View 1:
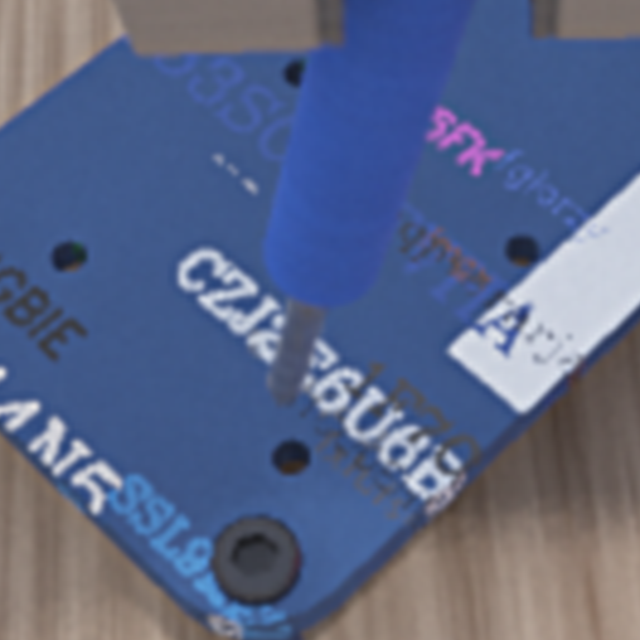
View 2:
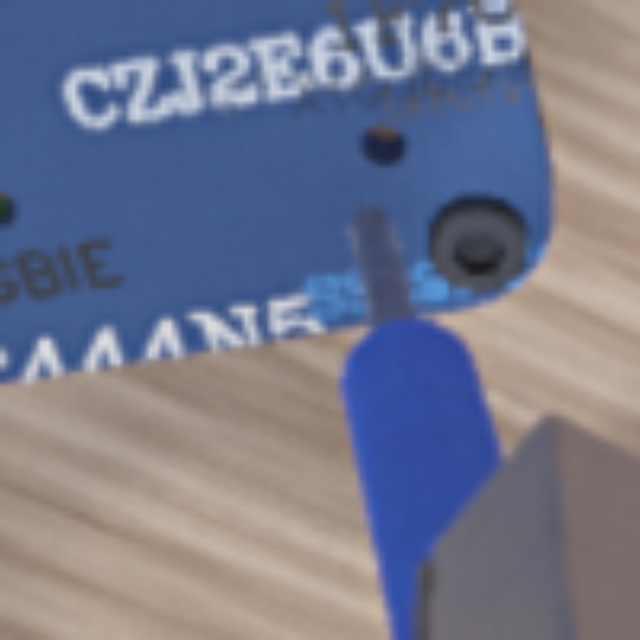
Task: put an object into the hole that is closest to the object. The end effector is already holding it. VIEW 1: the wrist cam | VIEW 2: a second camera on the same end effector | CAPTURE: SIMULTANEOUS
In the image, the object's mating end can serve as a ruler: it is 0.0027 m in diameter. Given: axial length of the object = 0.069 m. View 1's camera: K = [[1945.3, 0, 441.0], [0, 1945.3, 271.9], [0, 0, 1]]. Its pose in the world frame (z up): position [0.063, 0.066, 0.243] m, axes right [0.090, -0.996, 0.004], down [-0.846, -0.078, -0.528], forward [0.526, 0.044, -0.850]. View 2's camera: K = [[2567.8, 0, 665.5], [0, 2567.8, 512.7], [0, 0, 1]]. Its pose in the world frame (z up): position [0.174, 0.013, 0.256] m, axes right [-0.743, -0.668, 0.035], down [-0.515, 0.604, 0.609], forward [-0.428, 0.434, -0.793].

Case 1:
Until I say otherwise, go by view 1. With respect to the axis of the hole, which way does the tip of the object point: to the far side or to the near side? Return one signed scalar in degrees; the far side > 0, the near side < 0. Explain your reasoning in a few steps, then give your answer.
Tip at [279, 404]
30 mm back along its center line: [337, 205]
If it were straight, that would be at [245, 171]
The difference has a component of 40.4 px to the near side
At about 13.67 px/mm, that's 40.4 / 13.67 = 3.0 mm
Its back end leans asin(3.0 / 30) = 6° that way, so its tip points to the far side
Answer: 6
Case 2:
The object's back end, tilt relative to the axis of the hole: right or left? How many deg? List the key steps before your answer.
Tip at [279, 404]
30 mm back along its center line: [337, 205]
If it were straight, that would be at [245, 171]
The difference has a component of 85.7 px right
At about 16.6 px/mm, that's 85.7 / 16.6 = 5.2 mm
Its back end leans asin(5.2 / 30) = 10° that way, so its tip points left
Answer: 10° right
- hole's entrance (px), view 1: [291, 457]
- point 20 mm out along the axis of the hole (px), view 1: [272, 325]
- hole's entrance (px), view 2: [383, 145]
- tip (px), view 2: [364, 203]
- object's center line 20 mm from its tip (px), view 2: [401, 348]
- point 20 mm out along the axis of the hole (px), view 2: [365, 314]
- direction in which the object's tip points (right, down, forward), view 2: [-0.20, -0.51, 0.84]
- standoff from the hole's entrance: 7.3 mm
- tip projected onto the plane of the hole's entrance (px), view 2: [371, 145]
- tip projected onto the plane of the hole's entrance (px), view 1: [285, 449]
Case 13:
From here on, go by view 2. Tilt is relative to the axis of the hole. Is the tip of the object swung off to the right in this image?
No.
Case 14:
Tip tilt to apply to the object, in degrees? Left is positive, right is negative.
-8°
